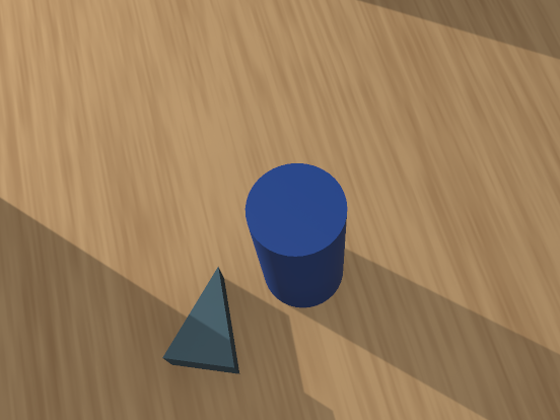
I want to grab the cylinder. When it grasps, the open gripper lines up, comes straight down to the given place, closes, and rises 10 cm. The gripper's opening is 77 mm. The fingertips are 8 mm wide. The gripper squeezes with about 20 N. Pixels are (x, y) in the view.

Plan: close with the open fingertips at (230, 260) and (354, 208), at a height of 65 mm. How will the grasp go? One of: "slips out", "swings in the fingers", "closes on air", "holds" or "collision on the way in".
holds
